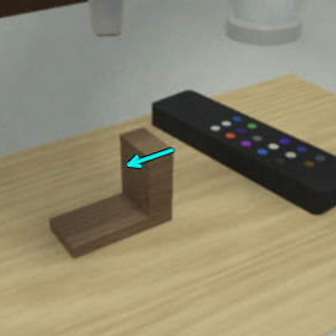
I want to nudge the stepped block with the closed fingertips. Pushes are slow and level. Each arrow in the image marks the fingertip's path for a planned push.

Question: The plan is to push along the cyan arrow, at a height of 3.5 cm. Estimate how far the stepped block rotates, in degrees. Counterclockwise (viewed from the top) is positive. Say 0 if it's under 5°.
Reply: 16
